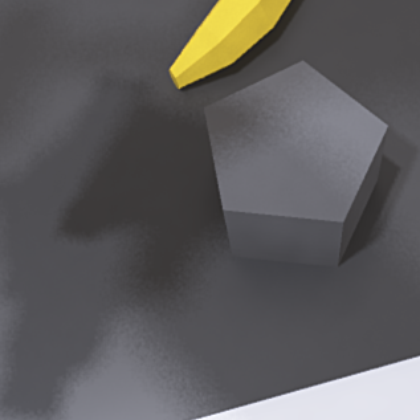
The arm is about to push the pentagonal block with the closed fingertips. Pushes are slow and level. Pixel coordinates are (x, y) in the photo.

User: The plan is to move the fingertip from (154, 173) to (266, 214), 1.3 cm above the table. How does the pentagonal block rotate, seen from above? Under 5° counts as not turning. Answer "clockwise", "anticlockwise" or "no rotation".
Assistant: anticlockwise
